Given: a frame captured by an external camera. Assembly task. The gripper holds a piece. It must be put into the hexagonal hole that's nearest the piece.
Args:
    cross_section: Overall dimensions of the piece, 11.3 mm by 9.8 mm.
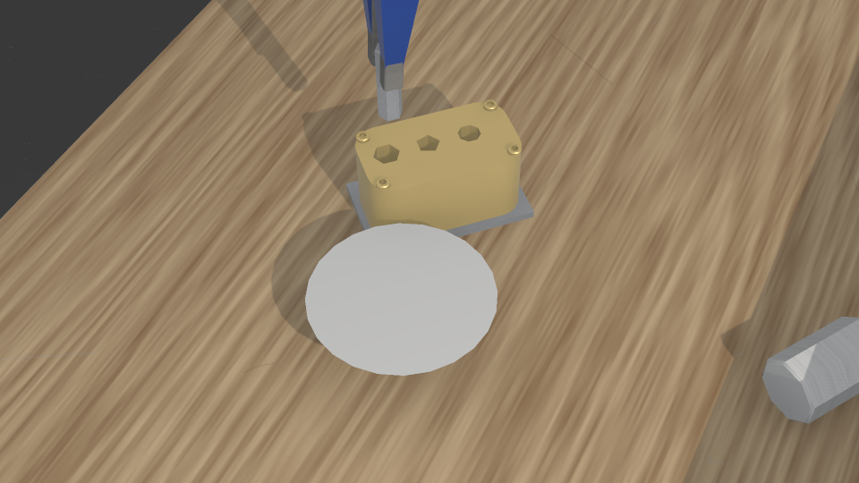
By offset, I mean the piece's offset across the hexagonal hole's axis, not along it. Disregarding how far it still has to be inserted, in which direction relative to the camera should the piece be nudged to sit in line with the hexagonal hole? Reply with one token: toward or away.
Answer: away
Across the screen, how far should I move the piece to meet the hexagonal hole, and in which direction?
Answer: 2.9 mm to the left
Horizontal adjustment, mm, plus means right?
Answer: -2.9 mm
